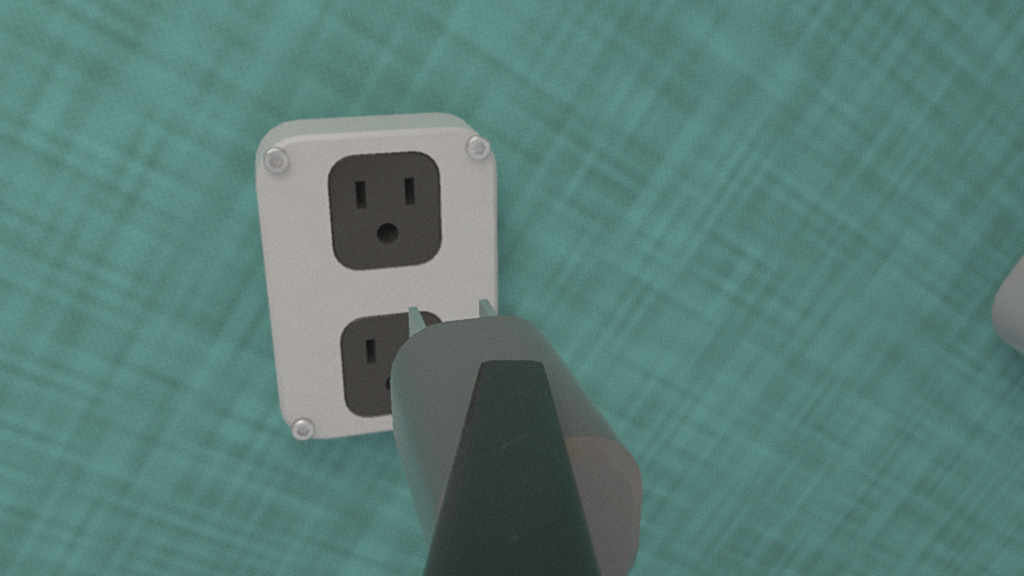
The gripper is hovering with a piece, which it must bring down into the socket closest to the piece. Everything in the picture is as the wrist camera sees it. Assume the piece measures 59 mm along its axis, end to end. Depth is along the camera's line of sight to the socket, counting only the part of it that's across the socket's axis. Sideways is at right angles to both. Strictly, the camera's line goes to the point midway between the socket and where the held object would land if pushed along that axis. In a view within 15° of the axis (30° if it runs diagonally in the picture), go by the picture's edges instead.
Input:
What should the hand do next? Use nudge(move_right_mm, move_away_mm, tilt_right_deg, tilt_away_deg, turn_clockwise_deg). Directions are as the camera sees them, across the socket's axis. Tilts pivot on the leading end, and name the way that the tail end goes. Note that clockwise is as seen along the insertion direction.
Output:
nudge(0.2, 0.2, 0, 0, 0)
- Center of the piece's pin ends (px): (448, 344)
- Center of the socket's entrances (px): (386, 212)
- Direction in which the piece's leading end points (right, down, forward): [-0.26, -0.36, 0.89]
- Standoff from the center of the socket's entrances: 82.9 mm
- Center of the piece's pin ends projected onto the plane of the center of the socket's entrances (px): (385, 211)
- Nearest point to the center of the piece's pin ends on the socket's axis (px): (450, 344)
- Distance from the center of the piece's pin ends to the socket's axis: 0.3 mm
